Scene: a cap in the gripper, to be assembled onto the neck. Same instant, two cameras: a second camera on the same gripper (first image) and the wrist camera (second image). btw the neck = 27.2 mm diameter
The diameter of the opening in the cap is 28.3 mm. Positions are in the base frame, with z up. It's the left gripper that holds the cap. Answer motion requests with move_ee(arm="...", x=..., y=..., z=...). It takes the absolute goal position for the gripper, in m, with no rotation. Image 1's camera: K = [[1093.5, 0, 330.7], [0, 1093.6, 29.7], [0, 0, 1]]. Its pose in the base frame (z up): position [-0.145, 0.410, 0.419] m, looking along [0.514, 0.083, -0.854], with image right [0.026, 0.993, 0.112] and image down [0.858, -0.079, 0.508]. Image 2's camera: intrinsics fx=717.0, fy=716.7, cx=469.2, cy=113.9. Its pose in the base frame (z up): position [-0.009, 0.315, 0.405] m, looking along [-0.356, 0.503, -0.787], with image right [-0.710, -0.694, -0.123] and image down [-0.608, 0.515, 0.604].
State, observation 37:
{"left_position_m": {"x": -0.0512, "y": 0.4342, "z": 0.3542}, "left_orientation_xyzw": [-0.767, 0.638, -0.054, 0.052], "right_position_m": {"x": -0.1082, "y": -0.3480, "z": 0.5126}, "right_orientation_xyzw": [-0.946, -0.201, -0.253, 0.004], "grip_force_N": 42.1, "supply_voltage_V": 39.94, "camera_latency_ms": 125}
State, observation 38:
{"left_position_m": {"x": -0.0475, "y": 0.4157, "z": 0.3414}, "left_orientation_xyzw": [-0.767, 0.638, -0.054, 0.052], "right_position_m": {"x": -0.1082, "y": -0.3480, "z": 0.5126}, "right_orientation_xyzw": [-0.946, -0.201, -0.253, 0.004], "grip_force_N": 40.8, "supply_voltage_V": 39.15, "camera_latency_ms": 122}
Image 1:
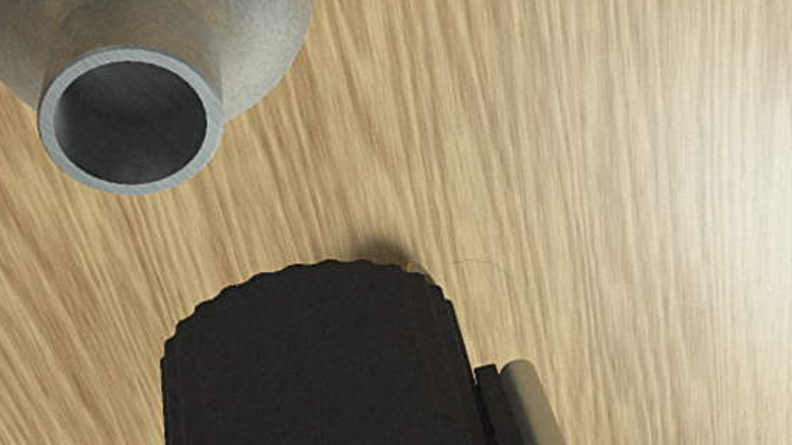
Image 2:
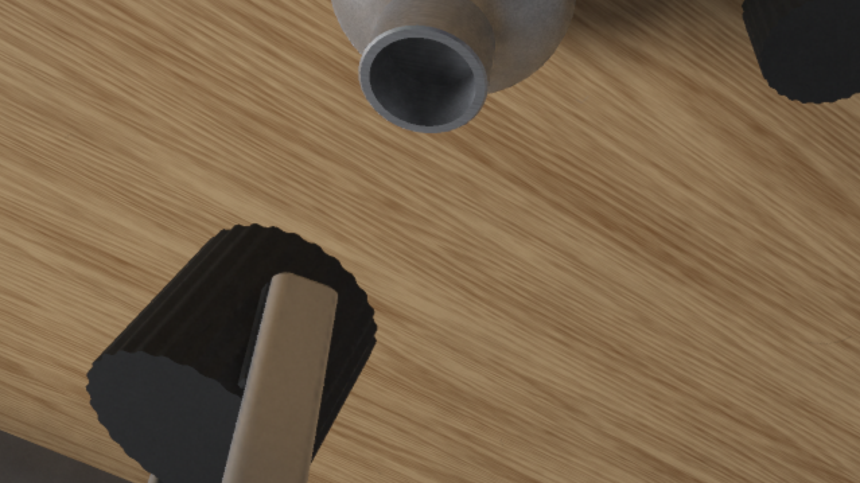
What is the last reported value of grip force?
40.8 N
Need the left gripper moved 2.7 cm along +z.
move_ee(arm="left", x=-0.0475, y=0.4157, z=0.3684)
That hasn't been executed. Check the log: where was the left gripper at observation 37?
{"x": -0.0512, "y": 0.4342, "z": 0.3542}
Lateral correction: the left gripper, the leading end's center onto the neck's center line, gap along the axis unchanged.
move_ee(arm="left", x=-0.0483, y=0.3936, z=0.3414)
